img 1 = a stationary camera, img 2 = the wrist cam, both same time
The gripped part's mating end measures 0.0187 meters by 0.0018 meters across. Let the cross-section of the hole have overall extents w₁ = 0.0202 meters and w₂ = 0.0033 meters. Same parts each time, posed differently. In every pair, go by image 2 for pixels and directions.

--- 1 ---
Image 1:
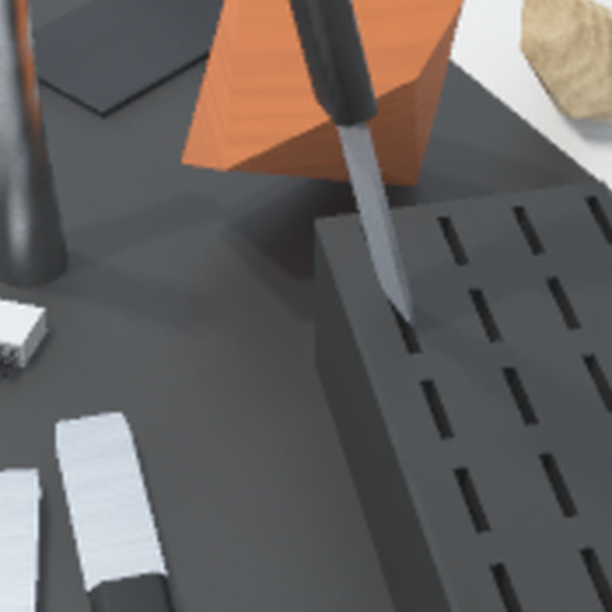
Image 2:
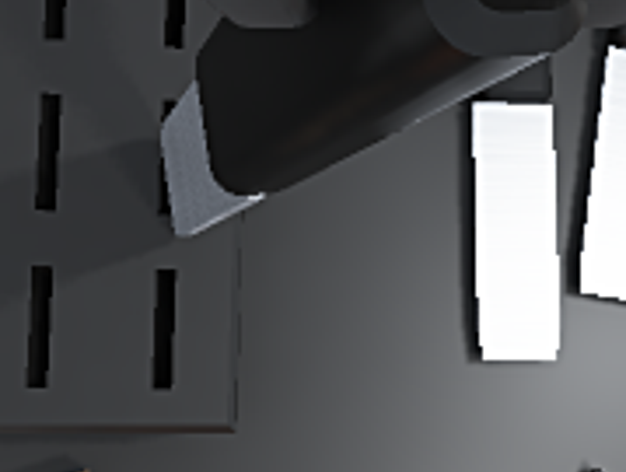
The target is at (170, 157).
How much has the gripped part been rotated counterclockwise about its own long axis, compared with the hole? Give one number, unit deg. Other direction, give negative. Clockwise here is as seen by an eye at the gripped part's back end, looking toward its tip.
10
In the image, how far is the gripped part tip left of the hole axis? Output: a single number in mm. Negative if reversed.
-0.3
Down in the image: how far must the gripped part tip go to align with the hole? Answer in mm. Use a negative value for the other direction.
-5.3

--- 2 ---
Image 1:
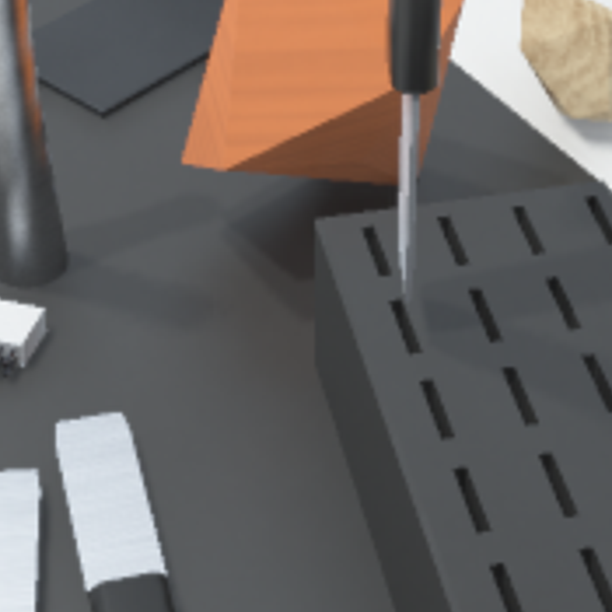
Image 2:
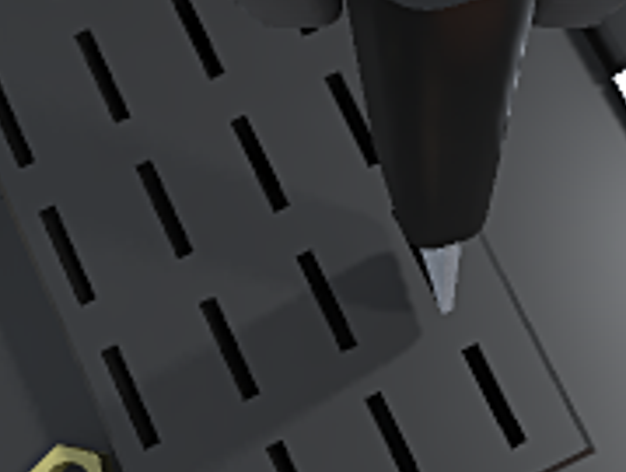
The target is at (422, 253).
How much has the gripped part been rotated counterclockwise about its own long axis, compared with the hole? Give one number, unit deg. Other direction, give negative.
-9
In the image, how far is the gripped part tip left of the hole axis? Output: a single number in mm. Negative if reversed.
-1.5
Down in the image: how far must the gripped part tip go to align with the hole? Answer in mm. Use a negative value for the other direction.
-4.7

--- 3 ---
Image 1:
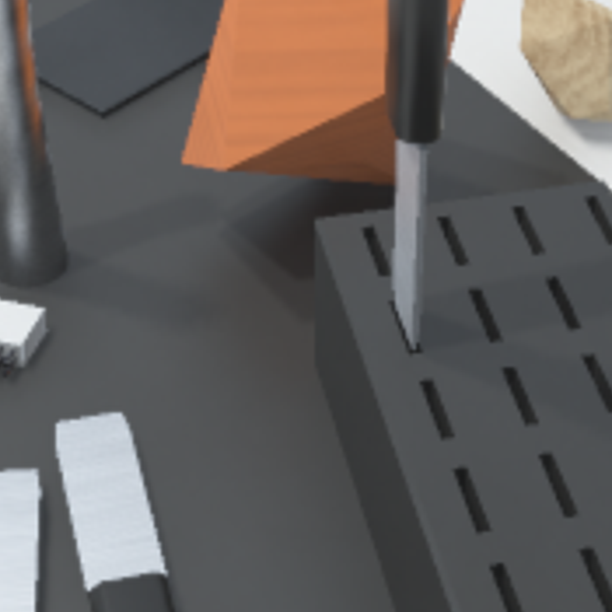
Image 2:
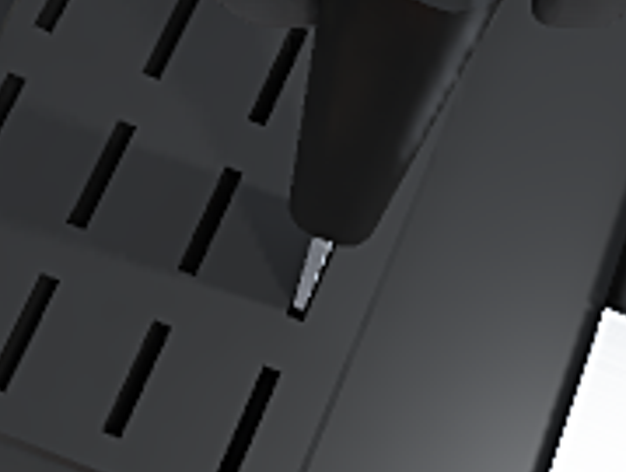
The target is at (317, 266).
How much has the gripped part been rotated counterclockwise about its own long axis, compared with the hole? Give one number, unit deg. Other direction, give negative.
0
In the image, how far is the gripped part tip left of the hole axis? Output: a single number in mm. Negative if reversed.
-0.1
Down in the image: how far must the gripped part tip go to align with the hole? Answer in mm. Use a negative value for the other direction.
0.2

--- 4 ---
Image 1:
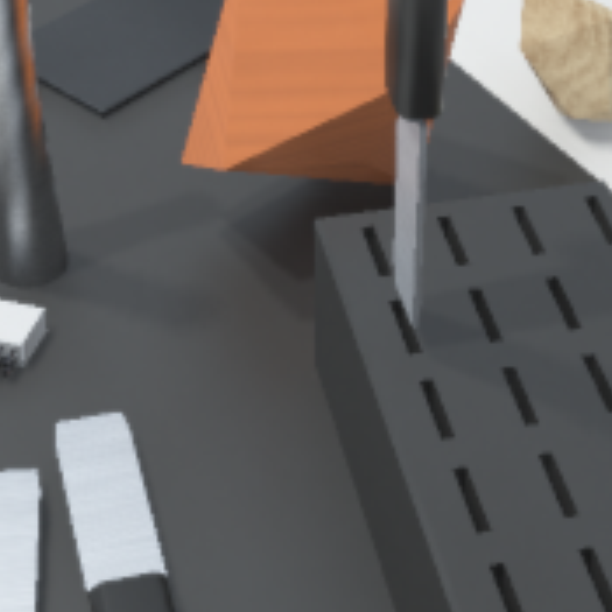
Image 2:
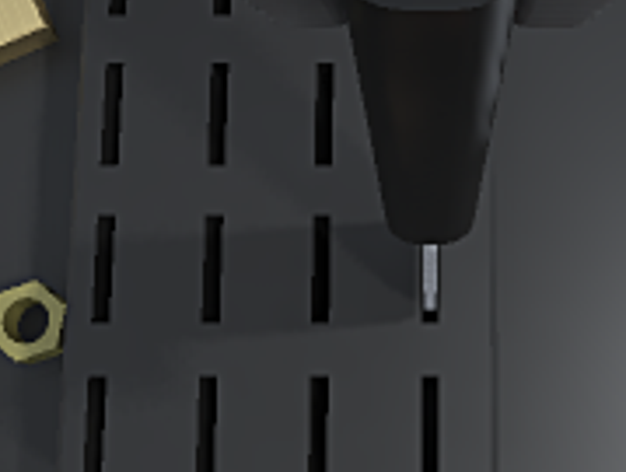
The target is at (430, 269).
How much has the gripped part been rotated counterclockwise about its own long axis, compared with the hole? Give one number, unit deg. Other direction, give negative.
0
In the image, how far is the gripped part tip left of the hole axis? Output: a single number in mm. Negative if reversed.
0.0
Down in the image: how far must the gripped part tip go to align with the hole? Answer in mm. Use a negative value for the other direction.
0.0

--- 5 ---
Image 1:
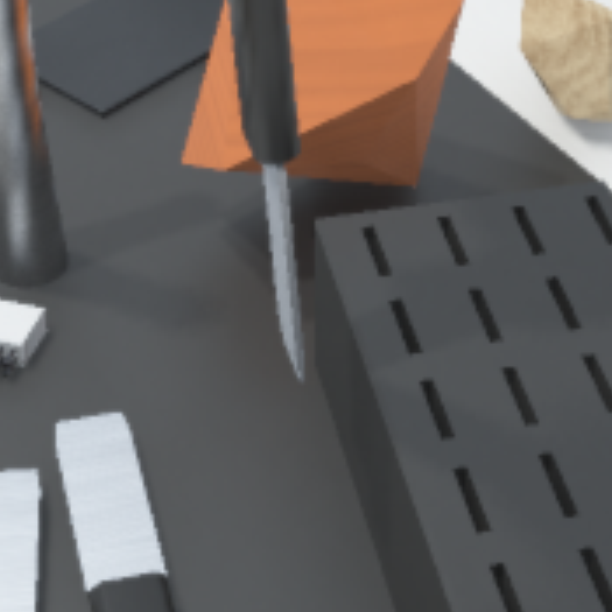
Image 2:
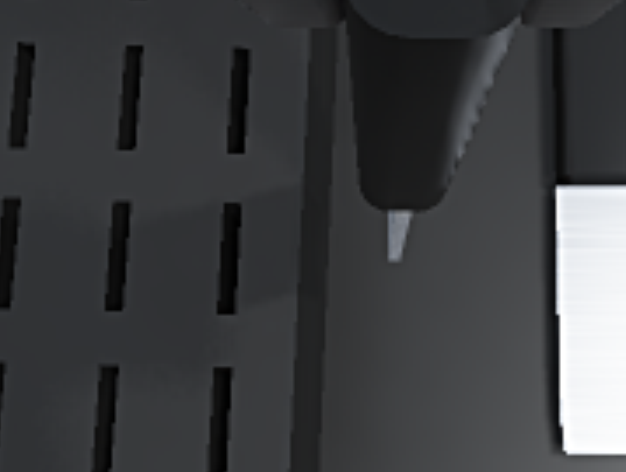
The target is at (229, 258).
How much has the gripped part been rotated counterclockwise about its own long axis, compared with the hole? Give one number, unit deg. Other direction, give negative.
1
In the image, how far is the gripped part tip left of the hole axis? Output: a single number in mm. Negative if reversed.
-29.4
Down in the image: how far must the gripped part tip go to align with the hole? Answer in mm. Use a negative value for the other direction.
7.9

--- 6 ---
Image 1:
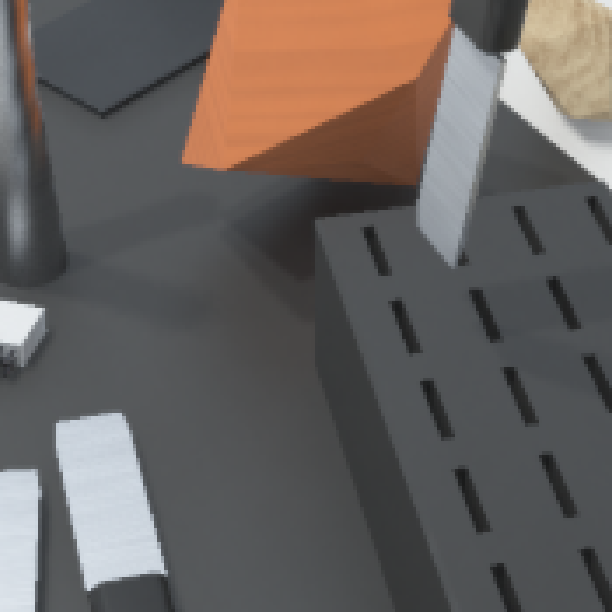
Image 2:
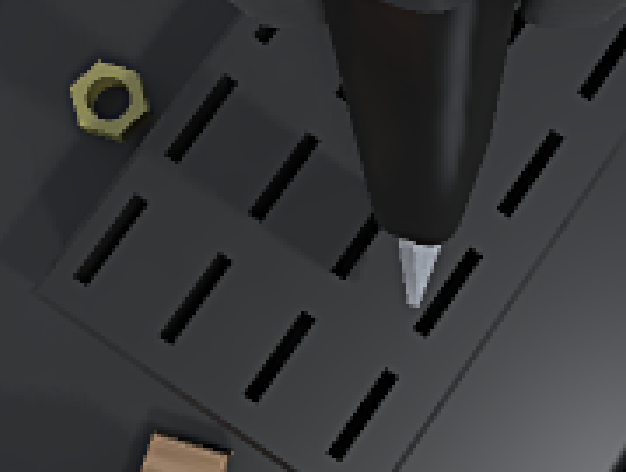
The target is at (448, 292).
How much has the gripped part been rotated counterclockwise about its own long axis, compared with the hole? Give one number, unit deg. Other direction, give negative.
15
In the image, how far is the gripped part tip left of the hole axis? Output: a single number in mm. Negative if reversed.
5.5
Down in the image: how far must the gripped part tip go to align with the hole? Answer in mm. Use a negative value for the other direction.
3.9
